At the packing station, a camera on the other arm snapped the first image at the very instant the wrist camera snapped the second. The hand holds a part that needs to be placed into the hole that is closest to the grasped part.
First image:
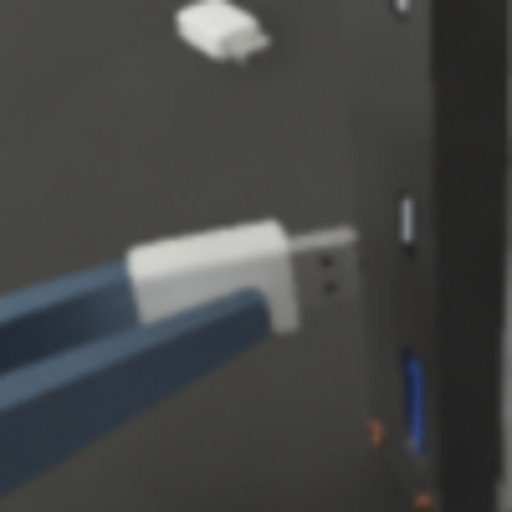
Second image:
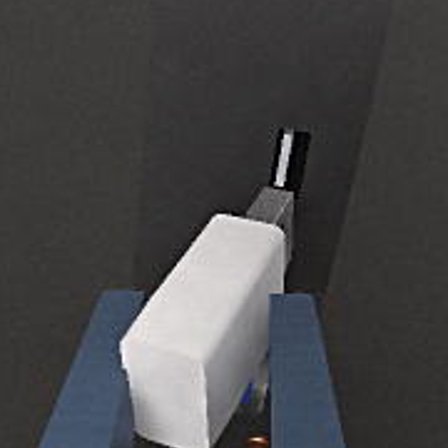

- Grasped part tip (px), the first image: x=358, y=262
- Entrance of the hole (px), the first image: x=406, y=225
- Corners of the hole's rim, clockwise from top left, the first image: x=398, y=187, x=412, y=203, x=414, y=261, x=401, y=245
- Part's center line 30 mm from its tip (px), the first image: x=185, y=295
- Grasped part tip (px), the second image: x=278, y=222
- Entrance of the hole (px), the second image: x=288, y=164
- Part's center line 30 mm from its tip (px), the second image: x=194, y=355
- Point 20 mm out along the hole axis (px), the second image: x=272, y=241
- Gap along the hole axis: 9.5 mm
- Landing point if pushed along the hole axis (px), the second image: x=285, y=188
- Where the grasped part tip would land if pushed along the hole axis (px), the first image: x=407, y=245

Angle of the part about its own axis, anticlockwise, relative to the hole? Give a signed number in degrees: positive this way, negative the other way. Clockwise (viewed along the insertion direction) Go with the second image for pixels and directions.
8

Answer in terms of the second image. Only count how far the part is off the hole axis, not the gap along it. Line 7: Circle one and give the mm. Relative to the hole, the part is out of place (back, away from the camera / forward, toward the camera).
Back, away from the camera, 4.4 mm

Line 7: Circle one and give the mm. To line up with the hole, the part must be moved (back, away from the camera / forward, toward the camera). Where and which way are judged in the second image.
Forward, toward the camera, 4.4 mm

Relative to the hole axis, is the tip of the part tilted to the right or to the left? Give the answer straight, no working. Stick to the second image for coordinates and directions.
Right
